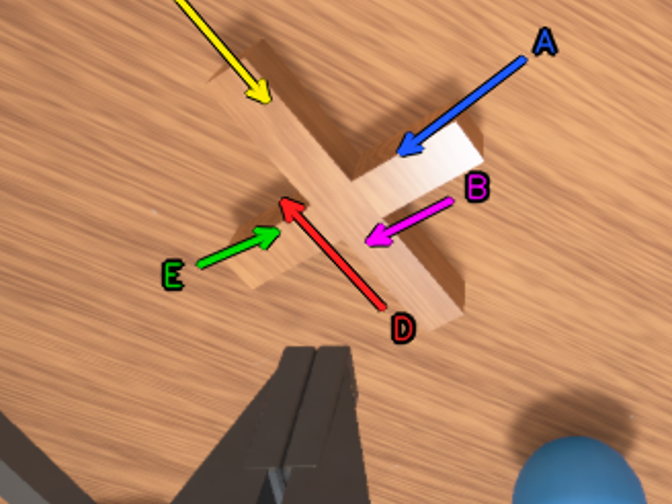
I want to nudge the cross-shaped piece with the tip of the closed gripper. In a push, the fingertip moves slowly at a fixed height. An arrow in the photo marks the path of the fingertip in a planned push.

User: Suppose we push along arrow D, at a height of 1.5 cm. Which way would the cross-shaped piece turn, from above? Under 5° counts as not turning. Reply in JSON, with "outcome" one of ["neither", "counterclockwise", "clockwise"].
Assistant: {"outcome": "clockwise"}
